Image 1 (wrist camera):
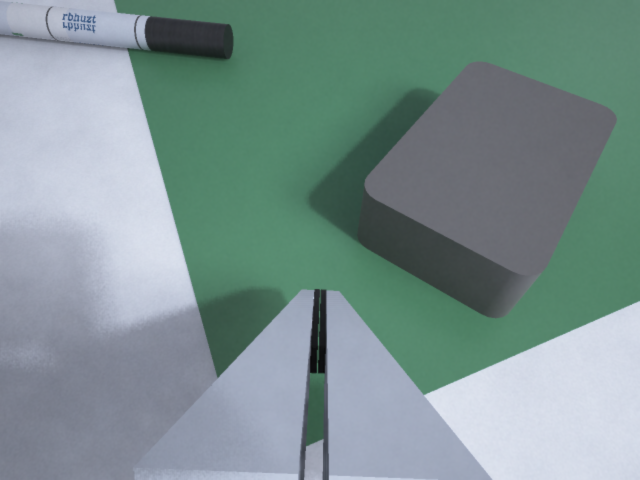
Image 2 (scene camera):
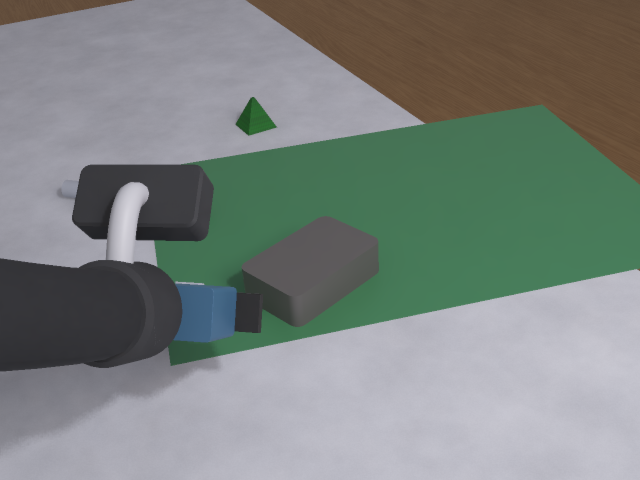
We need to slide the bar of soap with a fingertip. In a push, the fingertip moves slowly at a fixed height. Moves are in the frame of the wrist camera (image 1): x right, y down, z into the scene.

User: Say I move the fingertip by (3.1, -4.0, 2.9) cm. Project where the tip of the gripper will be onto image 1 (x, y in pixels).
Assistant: (410, 171)

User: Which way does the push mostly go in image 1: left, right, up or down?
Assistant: up

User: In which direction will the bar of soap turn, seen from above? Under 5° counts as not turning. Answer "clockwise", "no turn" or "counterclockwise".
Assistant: clockwise
